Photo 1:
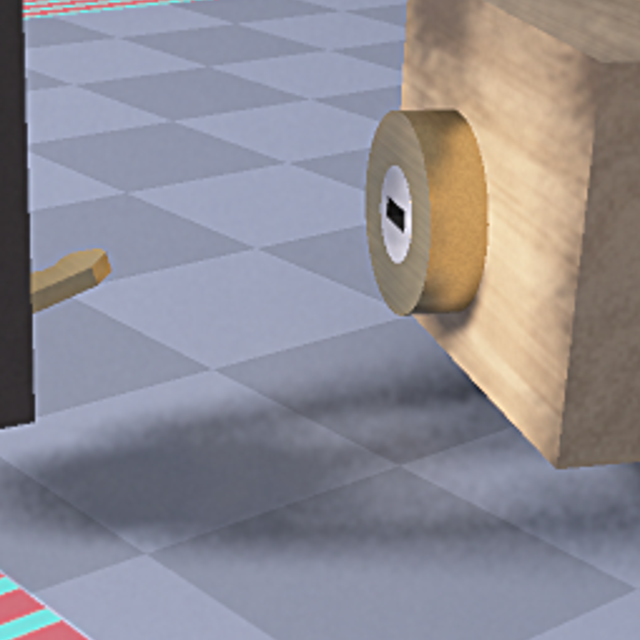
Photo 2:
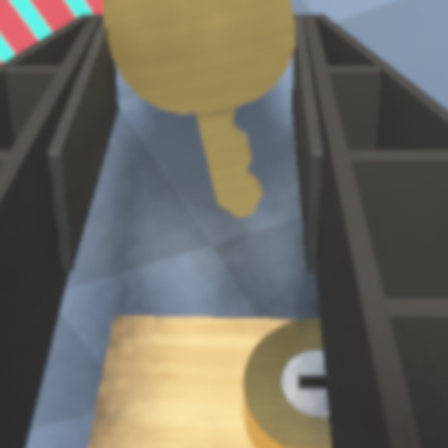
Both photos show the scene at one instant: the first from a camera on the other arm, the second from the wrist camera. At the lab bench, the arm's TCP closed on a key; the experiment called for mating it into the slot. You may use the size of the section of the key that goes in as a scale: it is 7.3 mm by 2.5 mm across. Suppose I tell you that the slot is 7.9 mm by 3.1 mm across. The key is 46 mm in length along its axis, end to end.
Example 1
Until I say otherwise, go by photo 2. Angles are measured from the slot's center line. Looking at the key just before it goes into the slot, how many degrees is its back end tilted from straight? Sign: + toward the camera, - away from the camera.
-17°
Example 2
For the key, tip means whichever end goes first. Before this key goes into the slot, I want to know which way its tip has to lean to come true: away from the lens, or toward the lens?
Away from the lens
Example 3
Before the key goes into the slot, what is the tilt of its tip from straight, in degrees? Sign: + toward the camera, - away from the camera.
+17°
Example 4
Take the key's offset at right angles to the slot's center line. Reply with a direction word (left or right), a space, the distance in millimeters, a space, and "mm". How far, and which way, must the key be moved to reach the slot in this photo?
right 13.3 mm
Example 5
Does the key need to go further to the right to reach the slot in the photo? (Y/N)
Y
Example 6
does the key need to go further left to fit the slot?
no
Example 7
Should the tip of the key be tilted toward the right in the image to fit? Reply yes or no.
no
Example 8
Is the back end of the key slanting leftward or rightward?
It slants leftward.
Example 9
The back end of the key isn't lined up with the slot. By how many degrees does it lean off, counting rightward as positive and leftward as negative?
-13°
